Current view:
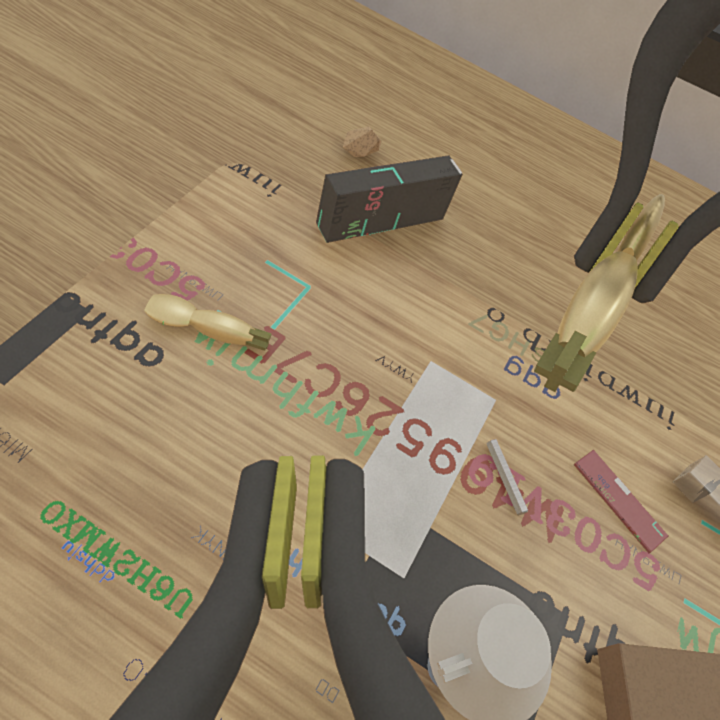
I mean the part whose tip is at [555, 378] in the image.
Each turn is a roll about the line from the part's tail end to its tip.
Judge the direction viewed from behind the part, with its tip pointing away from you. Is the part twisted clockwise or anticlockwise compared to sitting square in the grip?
clockwise
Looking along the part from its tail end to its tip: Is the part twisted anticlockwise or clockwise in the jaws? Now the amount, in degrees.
clockwise, 6°
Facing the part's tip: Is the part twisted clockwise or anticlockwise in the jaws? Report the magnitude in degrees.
anticlockwise, 6°
